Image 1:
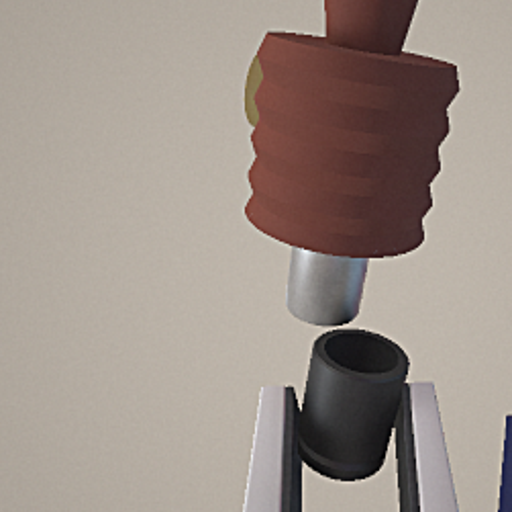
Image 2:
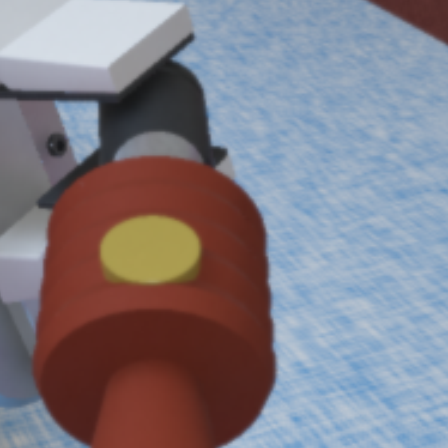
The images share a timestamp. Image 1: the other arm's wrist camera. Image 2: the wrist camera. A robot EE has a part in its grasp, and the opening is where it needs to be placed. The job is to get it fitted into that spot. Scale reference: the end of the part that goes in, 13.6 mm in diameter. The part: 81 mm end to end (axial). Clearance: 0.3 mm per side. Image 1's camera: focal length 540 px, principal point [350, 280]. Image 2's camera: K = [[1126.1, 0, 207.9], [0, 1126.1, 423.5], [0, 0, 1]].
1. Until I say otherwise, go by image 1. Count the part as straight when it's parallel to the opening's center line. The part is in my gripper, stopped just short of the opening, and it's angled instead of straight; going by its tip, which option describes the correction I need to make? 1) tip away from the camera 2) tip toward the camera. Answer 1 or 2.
2
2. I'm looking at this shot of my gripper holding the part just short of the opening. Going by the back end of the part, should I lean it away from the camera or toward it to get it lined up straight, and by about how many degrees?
Away from the camera, 3.6°
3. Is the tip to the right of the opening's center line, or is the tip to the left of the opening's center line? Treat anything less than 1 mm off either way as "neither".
Left
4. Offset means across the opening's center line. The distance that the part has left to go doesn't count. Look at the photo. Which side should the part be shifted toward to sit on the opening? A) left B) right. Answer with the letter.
B
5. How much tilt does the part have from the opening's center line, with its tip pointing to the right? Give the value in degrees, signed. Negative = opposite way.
1.0
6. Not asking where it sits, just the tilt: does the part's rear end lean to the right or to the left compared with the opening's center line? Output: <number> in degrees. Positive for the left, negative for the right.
1.0
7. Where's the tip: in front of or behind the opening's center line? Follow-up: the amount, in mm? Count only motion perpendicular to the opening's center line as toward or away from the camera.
Behind, 1.2 mm
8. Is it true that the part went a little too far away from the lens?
Yes
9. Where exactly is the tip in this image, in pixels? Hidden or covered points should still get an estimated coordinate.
[322, 307]
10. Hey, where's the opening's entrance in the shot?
[361, 352]
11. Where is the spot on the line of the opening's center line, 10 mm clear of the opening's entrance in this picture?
[372, 304]
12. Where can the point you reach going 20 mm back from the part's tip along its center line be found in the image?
[338, 203]
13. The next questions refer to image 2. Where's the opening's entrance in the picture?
[159, 187]
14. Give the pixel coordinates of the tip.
[158, 168]
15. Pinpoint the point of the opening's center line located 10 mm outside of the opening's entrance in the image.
[162, 229]
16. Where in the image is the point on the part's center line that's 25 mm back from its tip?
[156, 284]
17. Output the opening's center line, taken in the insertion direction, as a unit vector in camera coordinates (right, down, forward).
[-0.08, -0.77, 0.64]
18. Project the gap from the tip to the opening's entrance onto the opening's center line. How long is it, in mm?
6.8 mm
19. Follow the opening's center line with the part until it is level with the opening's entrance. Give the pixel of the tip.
[155, 140]
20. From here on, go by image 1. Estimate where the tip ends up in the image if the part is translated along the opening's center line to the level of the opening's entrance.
[316, 339]
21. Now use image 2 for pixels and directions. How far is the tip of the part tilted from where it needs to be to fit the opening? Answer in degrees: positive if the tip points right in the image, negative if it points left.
+3.7°
